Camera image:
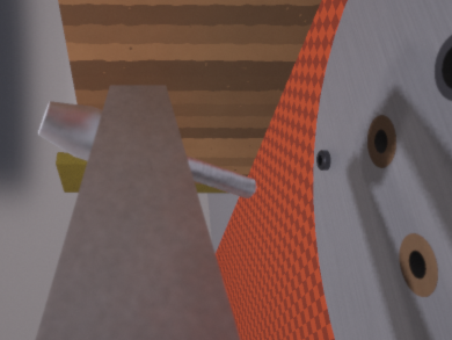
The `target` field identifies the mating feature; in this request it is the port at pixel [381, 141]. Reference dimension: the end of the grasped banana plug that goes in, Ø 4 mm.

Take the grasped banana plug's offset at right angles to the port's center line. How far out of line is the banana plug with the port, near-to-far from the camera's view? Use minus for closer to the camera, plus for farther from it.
+6.6 mm
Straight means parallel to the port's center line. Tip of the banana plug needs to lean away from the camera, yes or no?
No
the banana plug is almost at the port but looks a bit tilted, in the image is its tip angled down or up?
its tip is angled down.
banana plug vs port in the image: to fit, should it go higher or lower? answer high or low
high
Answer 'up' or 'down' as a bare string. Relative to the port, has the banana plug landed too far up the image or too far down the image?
down
